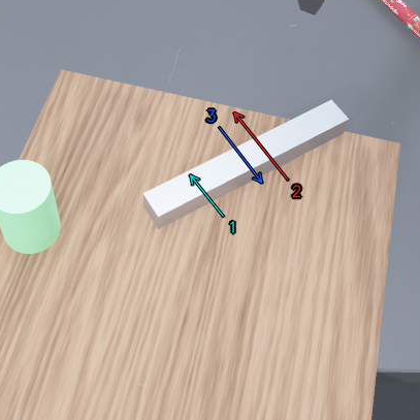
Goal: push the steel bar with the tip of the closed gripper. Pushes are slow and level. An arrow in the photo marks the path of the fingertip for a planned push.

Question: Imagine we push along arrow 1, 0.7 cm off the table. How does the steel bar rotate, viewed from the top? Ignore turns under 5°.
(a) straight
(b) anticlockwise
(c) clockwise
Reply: c
